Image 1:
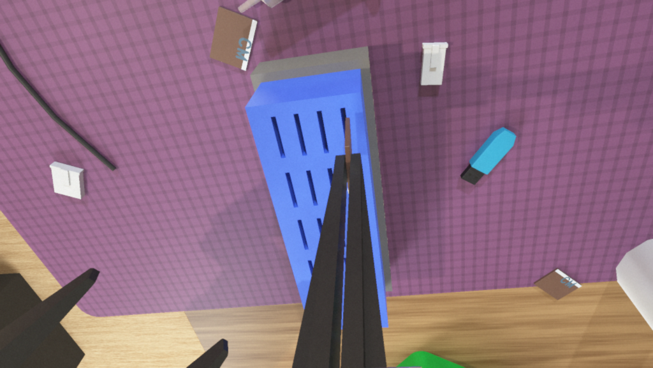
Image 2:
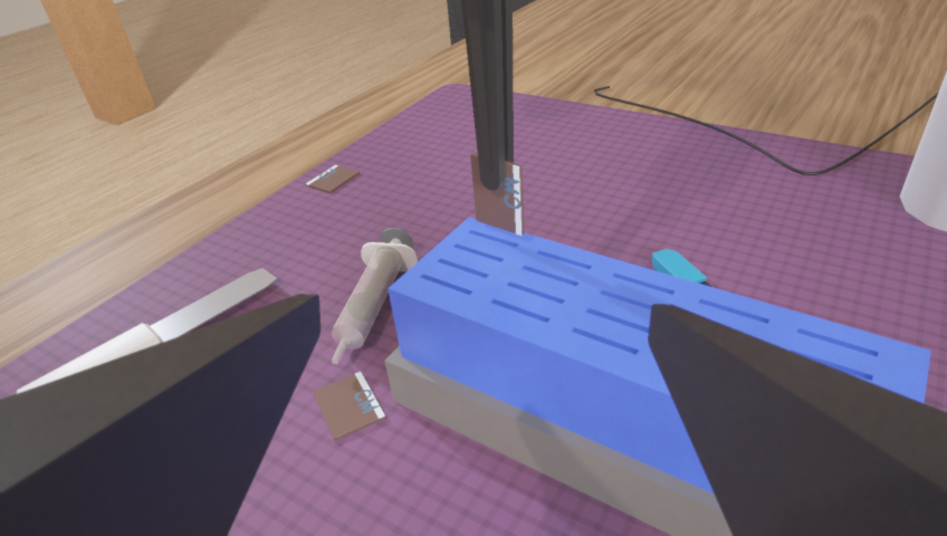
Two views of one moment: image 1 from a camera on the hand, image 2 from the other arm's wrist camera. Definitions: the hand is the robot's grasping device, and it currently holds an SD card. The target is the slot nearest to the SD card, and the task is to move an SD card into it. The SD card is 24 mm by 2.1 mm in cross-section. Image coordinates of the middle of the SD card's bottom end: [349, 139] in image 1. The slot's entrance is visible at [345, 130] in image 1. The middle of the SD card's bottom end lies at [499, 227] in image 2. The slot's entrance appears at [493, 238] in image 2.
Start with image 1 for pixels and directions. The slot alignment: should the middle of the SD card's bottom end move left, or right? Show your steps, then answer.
Leading end at [349, 139], slot at [345, 130]
Gap along the axis ≈ 5.7 mm
Pushed straight in, it lands at [349, 134]
Its miss has a component of 3.9 px right
Scale that way ≈ 1.92 px/mm
Offset = 3.9 / 1.92 = 2.0 mm
So: Left

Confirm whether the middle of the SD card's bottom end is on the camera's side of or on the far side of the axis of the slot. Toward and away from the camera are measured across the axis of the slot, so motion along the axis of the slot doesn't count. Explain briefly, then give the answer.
Image 1: leading end at [349, 139], slot at [345, 130]
Image 2: leading end at [499, 227], slot at [493, 238]
Let g be the gap along the axis, d the offset away from image 1's camera, and s the offset to the right in image 1
s ≈ 2.0 mm
In image 1 it looks 4.6 mm out along the axis: 0.43 g + 0.9 d - 0.01 s = 4.6
In image 2 it looks 4.5 mm out along the axis: 0.83 g - 0.39 d + 0.4 s = 4.5
Solving: g = 5.6 mm, d = 2.5 mm
So: Far side

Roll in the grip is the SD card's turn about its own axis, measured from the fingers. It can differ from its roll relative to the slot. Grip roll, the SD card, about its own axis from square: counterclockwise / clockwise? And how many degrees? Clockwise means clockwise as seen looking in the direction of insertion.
Clockwise, 4 deg

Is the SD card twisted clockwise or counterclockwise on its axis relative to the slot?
Clockwise
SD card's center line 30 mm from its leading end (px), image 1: [348, 168]
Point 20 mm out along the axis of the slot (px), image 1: [344, 148]
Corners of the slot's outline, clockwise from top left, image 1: [340, 108], [345, 107], [351, 150], [346, 151]
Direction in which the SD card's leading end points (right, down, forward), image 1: [0.05, -0.53, 0.85]
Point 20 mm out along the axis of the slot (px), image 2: [490, 198]
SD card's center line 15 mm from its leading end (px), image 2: [497, 196]
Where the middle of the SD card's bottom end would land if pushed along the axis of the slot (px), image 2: [500, 238]
